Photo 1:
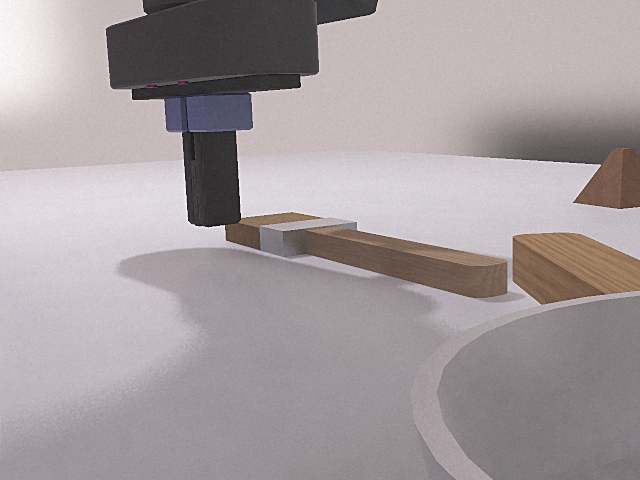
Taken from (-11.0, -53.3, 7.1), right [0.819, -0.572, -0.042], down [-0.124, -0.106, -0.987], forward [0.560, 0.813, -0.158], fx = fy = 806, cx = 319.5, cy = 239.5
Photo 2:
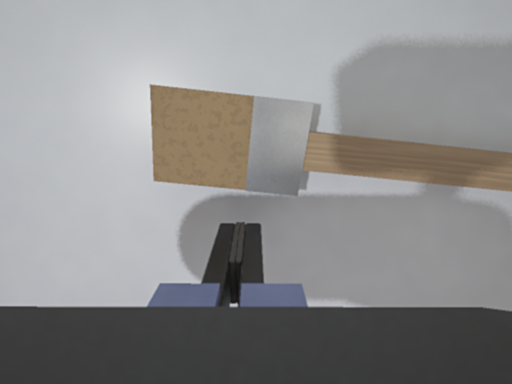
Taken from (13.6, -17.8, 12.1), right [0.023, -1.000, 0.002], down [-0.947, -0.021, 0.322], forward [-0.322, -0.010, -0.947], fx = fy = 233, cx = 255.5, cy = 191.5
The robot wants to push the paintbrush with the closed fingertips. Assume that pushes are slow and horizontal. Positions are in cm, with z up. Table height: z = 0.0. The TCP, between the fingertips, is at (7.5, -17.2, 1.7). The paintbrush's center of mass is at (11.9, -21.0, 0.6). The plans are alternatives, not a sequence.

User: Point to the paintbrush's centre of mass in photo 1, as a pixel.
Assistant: (329, 241)

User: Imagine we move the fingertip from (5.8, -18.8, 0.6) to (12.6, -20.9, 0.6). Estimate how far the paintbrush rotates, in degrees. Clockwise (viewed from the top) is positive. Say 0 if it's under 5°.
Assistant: 10

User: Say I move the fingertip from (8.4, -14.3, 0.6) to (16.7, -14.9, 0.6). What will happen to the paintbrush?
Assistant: It slides, and turns clockwise by about 35° (seen from above).

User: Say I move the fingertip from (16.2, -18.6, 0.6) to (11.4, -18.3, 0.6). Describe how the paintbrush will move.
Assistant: It slides, and turns counterclockwise by about 20° (seen from above).

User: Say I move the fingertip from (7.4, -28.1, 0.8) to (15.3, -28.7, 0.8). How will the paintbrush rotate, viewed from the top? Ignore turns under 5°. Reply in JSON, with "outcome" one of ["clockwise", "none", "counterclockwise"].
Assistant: {"outcome": "counterclockwise"}

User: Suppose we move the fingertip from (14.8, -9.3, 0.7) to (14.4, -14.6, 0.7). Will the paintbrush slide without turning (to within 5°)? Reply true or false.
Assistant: true
